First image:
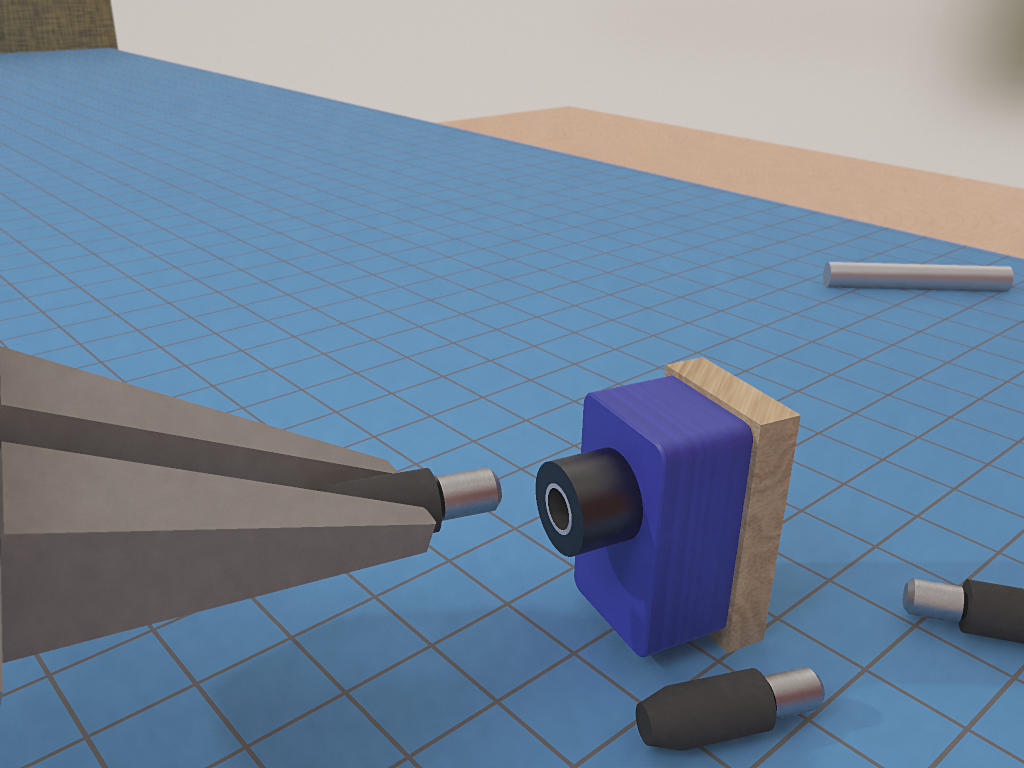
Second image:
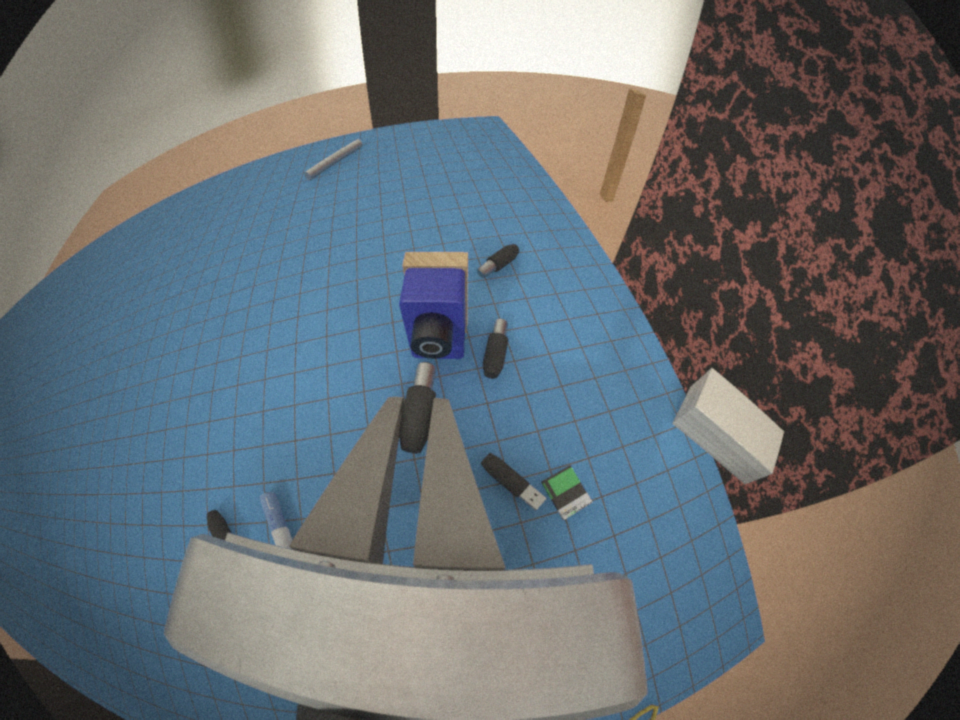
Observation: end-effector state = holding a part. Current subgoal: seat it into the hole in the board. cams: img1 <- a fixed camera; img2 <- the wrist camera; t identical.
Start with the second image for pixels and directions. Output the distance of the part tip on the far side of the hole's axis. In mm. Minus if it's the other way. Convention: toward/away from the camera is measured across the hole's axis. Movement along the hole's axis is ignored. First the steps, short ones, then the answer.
The second image: tip at (427, 365), hole at (430, 348)
The first image: tip at (496, 488), hole at (558, 509)
Let g be the gap along the axis, d the offset away from the second image's camera, and s the offset to the right in the second image
s ≈ -1.0 mm
In the second image it looks 8.1 mm out along the axis: 0.85 g + 0.53 d = 8.1
In the first image it looks -7.5 mm across the axis (down is positive): 0.71 d + 0.71 s = -7.5
Solving: g = 15.5 mm, d = -9.6 mm
=> -9.6
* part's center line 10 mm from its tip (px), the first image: (450, 496)
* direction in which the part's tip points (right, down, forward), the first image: [0.93, -0.13, 0.34]
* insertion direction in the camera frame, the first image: [0.89, -0.18, 0.41]
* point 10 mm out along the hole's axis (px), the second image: (429, 365)
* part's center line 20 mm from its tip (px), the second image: (419, 404)
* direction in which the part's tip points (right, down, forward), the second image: [0.10, -0.85, 0.51]
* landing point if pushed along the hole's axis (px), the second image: (429, 337)
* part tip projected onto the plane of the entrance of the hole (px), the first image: (561, 471)
